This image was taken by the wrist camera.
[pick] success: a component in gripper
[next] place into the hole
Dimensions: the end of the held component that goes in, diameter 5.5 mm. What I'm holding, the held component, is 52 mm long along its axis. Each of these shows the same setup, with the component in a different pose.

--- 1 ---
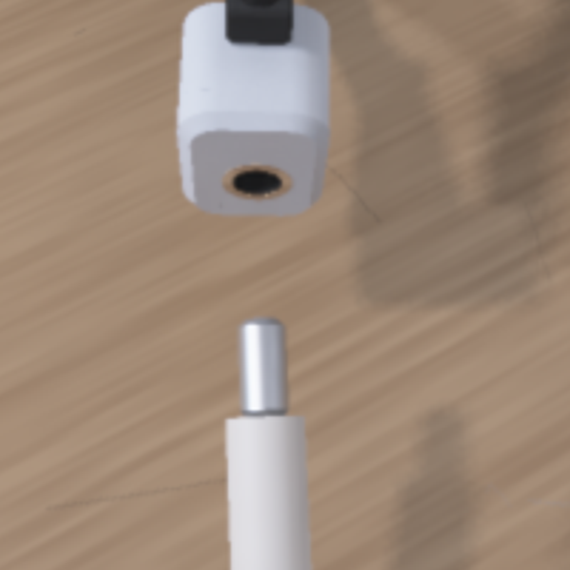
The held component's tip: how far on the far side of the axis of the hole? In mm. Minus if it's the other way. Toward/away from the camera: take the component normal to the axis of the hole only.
1.5
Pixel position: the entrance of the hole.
(257, 182)
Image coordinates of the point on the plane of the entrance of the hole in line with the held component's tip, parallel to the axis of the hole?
(264, 189)
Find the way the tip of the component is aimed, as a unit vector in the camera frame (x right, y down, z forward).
[-0.04, -0.99, 0.15]

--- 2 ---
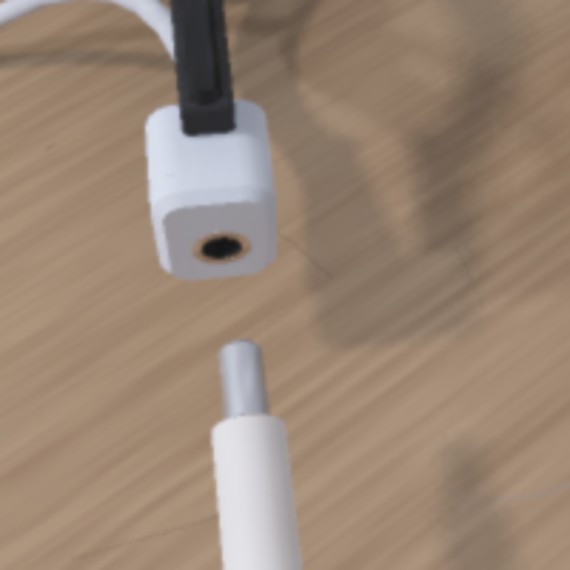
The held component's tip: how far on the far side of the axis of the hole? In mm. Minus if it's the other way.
-9.0
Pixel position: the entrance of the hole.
(221, 248)
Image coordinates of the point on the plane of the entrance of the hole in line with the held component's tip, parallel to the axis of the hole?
(226, 212)
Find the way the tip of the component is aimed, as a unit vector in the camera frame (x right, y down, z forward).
[-0.09, -0.87, 0.49]

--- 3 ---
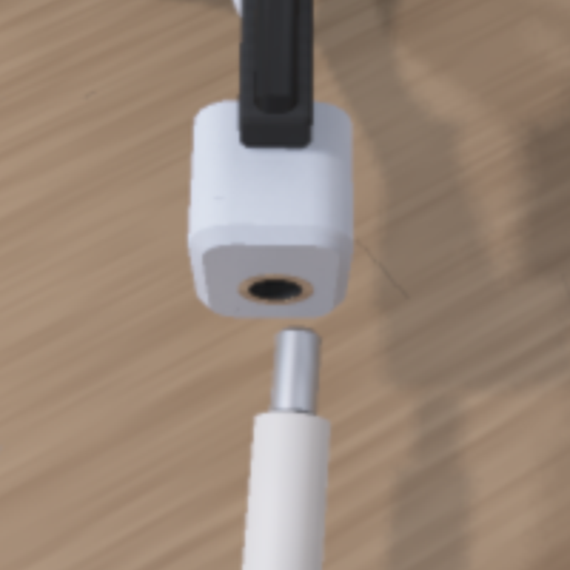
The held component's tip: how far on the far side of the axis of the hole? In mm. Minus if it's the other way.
11.6
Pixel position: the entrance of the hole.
(275, 289)
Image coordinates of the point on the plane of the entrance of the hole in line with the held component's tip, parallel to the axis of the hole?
(299, 328)
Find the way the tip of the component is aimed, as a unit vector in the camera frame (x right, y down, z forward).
[0.09, -0.93, 0.35]

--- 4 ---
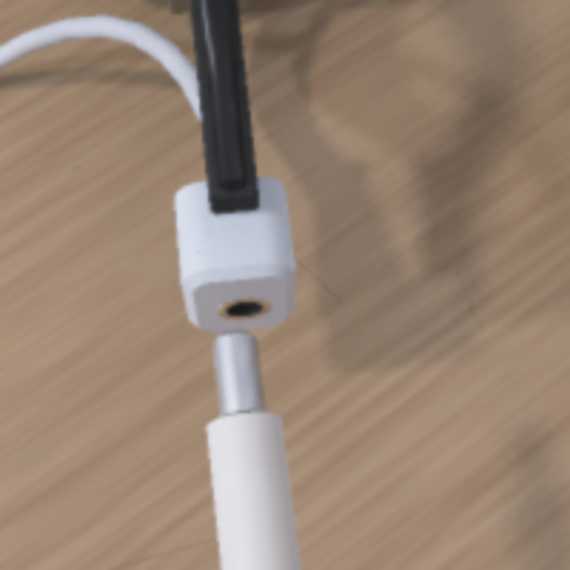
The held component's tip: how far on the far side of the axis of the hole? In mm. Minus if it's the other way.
-32.1
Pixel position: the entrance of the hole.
(244, 309)
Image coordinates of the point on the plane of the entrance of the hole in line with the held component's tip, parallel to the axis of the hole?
(221, 212)
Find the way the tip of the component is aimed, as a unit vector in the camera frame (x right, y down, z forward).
[-0.11, -0.92, 0.38]

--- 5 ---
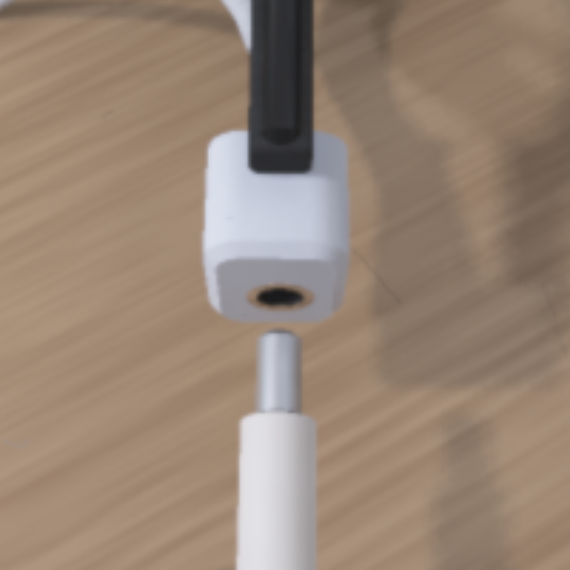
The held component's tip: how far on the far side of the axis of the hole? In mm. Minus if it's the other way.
0.0
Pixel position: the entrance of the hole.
(280, 297)
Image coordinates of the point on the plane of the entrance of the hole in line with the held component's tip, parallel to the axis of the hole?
(280, 297)
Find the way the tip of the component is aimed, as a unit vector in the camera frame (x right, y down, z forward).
[0.03, -0.92, 0.40]

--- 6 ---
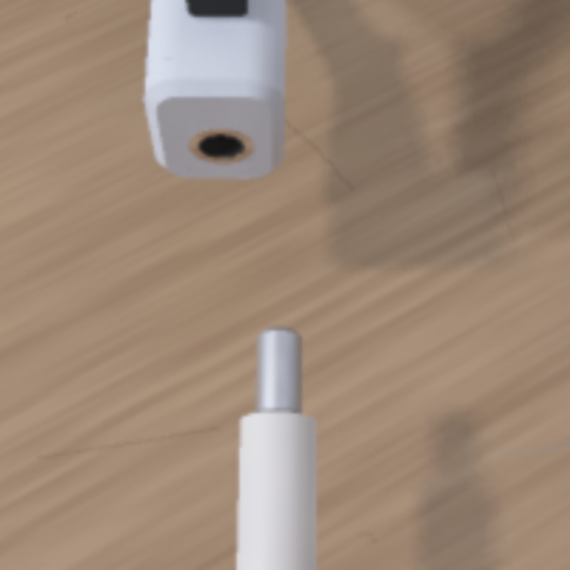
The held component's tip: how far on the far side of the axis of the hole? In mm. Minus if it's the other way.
2.2
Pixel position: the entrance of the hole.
(221, 146)
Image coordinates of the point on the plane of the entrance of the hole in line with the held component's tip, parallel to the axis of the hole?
(282, 157)
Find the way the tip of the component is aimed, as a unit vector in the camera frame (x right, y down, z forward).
[0.03, -0.93, 0.37]

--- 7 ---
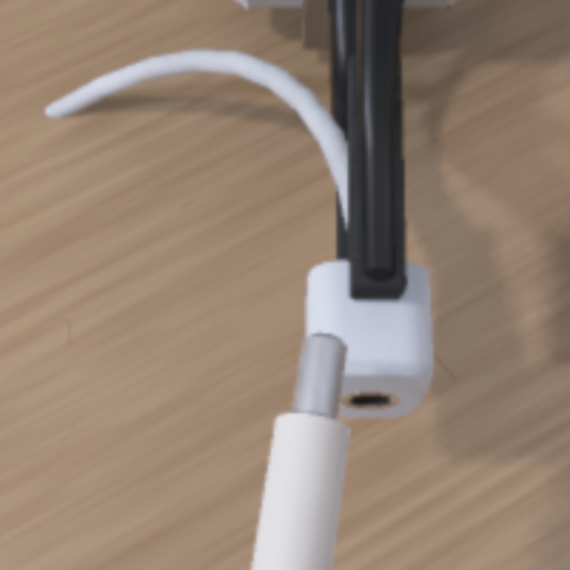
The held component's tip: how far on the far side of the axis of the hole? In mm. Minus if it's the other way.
-25.8
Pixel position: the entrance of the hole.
(370, 400)
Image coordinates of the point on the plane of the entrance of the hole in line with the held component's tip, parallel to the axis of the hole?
(325, 335)
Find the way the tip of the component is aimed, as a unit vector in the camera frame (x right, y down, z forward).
[0.17, -0.90, 0.39]

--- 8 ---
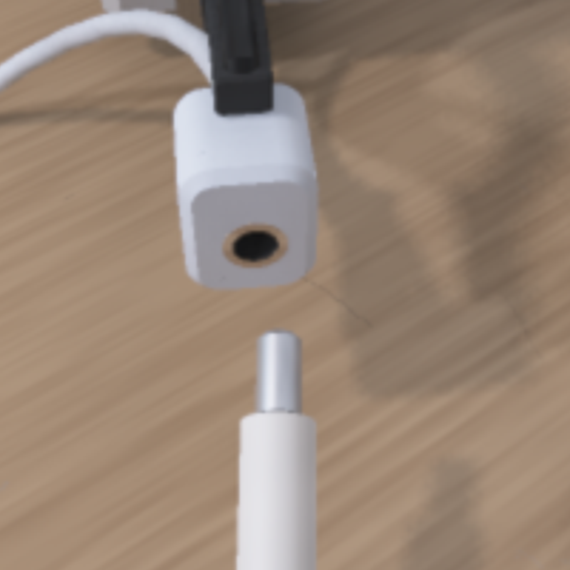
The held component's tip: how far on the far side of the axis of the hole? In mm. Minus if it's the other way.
3.1
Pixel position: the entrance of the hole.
(255, 246)
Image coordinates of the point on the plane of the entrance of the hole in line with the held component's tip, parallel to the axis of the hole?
(270, 260)
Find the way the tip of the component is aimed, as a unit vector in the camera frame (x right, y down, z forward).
[0.03, -0.92, 0.40]
